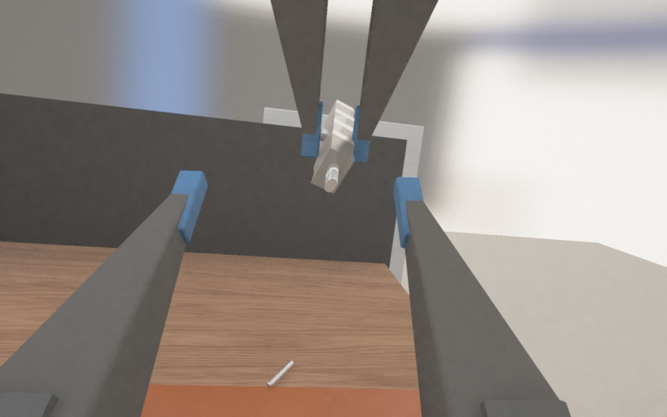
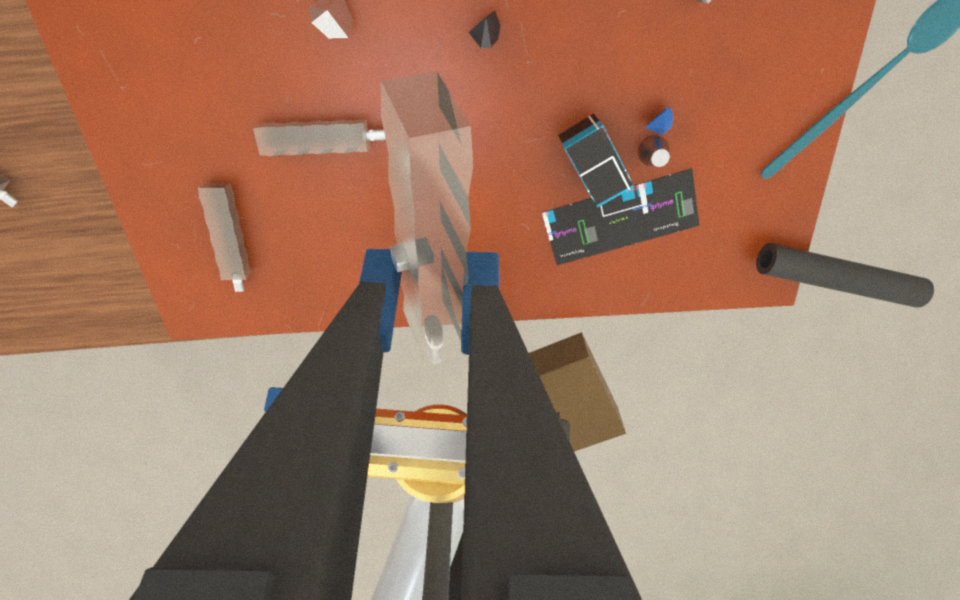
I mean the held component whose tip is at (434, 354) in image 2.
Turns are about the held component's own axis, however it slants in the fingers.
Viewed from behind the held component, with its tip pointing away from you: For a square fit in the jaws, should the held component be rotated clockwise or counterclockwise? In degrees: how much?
clockwise, 22.3 degrees
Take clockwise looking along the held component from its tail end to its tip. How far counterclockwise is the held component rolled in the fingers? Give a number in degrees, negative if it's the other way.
+22.3
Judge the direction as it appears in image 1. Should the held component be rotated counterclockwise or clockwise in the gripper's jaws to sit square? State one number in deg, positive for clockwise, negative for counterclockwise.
-22.3
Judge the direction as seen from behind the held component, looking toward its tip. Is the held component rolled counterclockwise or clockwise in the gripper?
counterclockwise
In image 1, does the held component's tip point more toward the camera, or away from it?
toward
